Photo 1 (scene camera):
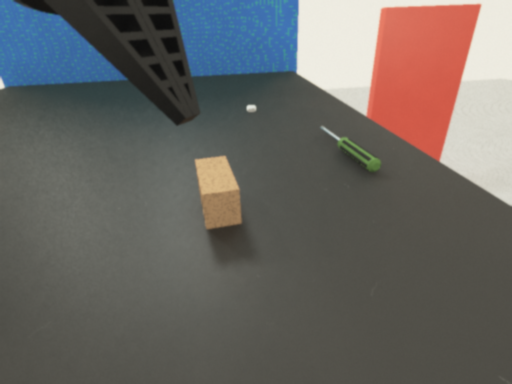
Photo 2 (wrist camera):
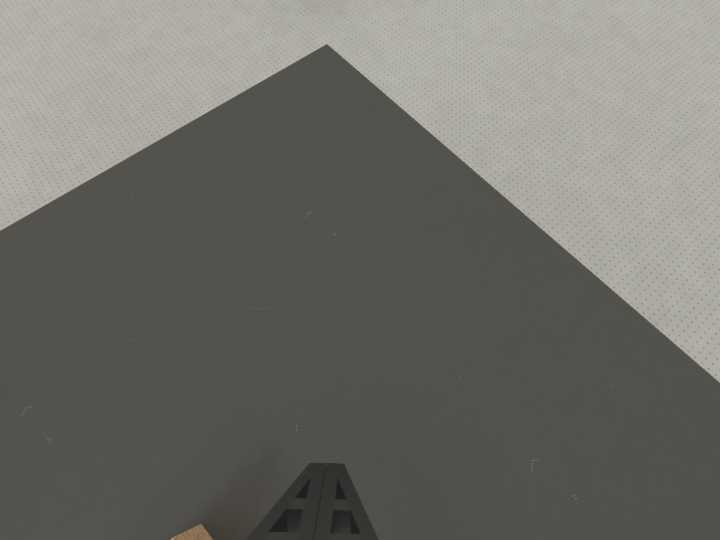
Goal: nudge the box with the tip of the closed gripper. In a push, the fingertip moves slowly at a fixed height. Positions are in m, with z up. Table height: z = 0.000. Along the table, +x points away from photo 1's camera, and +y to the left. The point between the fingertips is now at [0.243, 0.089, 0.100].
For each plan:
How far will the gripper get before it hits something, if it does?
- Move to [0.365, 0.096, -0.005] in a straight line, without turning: About 0.106 m
